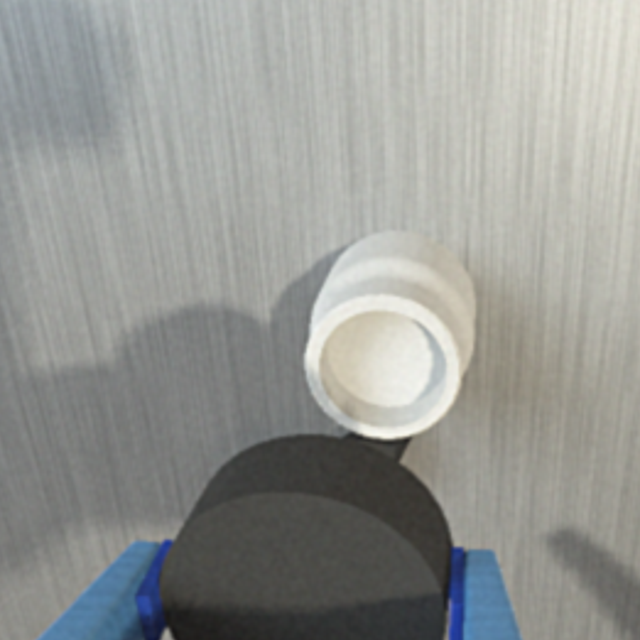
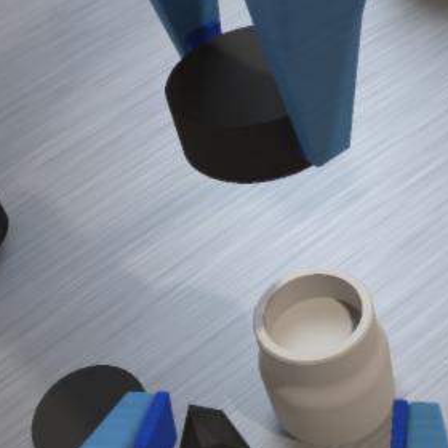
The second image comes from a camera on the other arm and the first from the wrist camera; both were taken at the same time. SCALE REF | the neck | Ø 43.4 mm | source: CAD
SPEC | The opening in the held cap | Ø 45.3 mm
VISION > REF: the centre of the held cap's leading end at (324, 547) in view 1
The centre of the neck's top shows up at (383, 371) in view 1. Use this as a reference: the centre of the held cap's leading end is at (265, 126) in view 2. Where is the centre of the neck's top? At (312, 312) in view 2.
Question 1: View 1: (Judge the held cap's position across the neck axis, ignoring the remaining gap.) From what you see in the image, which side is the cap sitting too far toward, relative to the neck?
The left
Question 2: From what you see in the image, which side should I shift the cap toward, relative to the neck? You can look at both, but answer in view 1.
The right
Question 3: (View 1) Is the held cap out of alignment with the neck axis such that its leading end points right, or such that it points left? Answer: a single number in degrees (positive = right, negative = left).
+2
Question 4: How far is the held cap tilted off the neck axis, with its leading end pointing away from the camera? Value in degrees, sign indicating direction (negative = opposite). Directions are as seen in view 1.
0
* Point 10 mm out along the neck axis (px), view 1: (379, 387)
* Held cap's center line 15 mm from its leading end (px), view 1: (307, 598)
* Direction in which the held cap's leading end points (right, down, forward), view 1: [0.08, -0.49, 0.87]
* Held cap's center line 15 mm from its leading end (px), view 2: (255, 84)
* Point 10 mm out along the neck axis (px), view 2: (307, 294)
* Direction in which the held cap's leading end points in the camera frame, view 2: [0.08, 0.65, 0.76]
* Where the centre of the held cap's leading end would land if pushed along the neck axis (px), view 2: (311, 306)
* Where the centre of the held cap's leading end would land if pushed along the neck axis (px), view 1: (374, 367)
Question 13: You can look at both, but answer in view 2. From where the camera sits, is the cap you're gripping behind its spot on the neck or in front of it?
Behind
